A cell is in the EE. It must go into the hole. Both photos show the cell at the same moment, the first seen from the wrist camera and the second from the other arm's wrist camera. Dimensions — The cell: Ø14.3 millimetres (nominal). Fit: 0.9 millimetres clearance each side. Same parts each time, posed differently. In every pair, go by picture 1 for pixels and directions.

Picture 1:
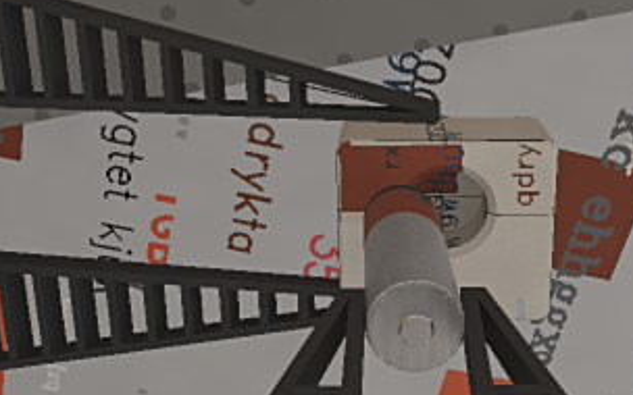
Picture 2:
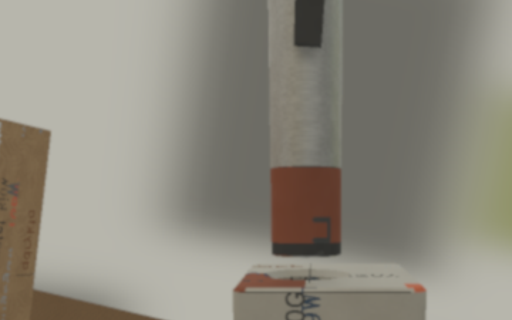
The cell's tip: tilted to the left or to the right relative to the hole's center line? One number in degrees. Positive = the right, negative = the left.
-2

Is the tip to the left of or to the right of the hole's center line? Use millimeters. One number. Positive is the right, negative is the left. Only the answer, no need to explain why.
-9.0
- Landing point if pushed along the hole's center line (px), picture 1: (400, 212)
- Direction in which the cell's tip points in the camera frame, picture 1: [-0.04, -0.34, 0.94]

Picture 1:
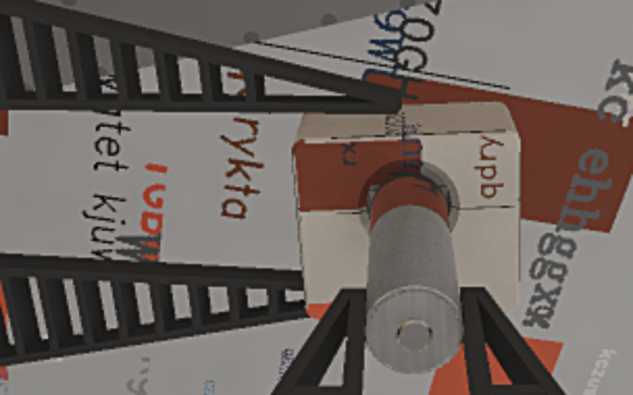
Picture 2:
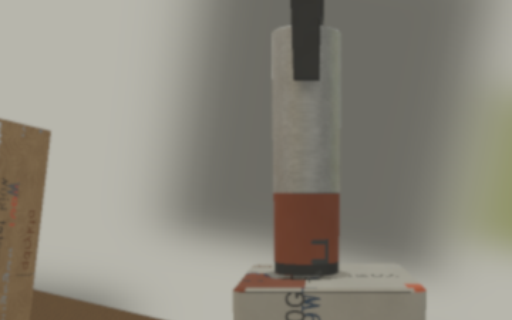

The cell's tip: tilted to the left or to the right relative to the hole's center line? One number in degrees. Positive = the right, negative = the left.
0

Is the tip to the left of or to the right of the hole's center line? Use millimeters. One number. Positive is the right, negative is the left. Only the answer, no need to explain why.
0.0

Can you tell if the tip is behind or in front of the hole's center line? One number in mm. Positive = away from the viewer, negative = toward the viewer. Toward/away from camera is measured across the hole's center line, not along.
0.0
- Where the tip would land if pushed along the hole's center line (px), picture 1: (409, 207)
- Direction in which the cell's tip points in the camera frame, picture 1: [0.00, -0.40, 0.91]

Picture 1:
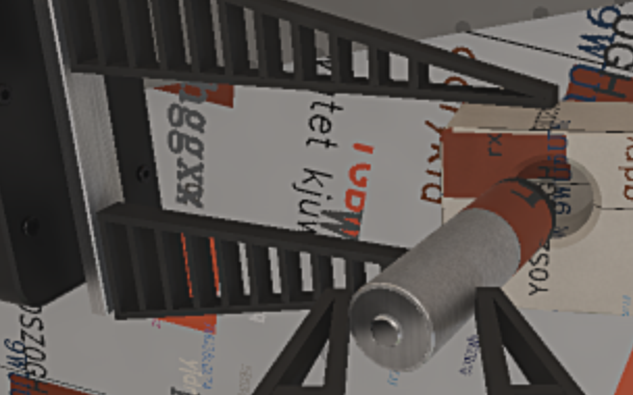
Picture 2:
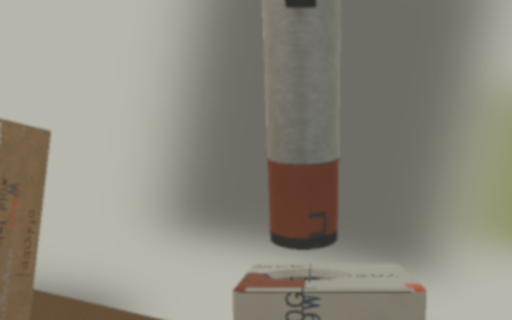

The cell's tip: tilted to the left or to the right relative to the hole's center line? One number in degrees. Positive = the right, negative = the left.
14

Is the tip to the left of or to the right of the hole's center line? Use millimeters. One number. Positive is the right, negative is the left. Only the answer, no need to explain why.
-4.6
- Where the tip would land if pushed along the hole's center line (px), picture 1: (525, 198)
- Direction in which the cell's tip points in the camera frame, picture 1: [0.48, -0.37, 0.80]

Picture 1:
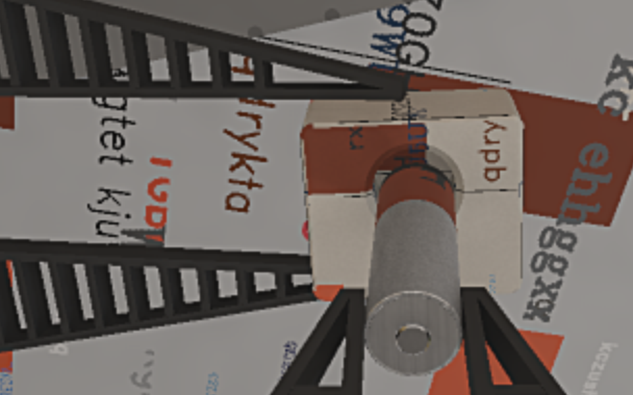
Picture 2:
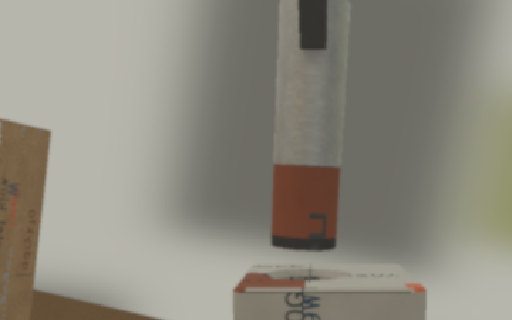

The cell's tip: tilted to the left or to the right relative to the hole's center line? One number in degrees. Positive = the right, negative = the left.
2

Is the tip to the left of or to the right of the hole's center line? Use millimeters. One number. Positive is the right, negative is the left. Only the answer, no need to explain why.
0.3

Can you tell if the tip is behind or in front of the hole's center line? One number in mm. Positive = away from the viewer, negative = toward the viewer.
-0.8
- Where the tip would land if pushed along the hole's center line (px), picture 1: (415, 186)
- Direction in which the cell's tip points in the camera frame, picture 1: [0.03, -0.45, 0.89]

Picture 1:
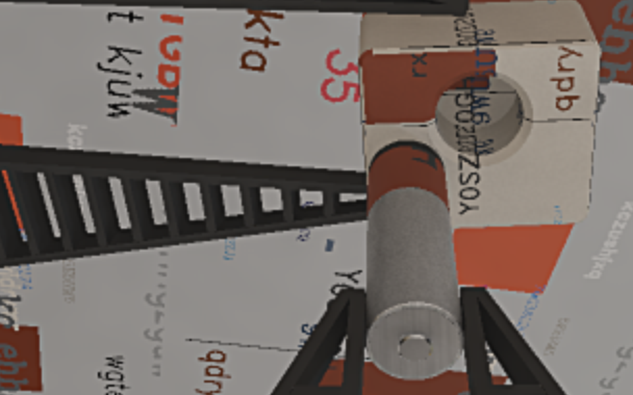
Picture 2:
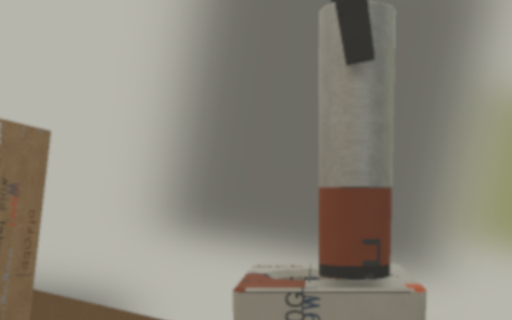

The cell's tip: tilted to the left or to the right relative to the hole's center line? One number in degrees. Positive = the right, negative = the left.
-1

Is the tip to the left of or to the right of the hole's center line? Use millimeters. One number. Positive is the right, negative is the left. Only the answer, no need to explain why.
-14.2

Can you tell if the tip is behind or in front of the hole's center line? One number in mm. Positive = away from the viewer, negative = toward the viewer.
8.8
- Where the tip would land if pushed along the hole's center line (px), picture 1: (406, 170)
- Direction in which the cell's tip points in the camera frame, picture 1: [-0.02, -0.56, 0.83]

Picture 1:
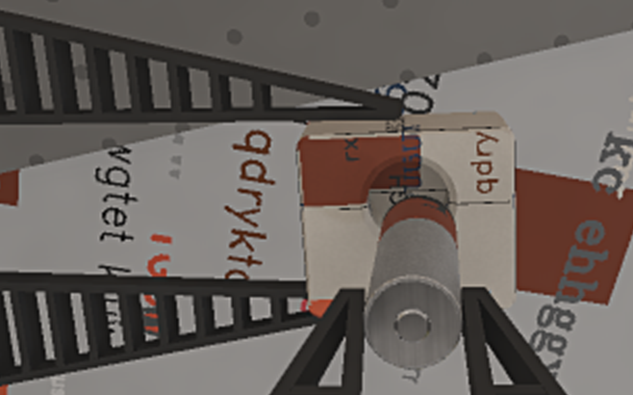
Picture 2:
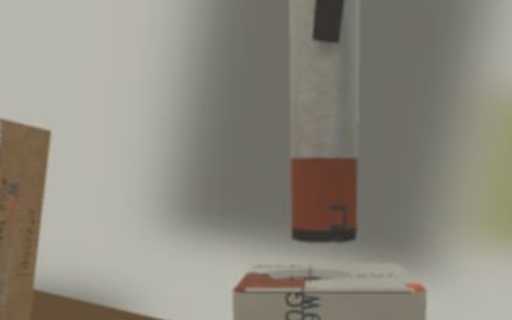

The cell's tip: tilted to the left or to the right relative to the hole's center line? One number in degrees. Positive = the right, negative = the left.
2

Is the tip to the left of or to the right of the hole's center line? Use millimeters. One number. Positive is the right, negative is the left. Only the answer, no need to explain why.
1.8

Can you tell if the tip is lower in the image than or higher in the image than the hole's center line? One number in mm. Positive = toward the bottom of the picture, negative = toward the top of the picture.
3.7
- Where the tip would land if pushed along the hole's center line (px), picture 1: (417, 221)
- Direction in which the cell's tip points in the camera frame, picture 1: [0.04, -0.29, 0.96]
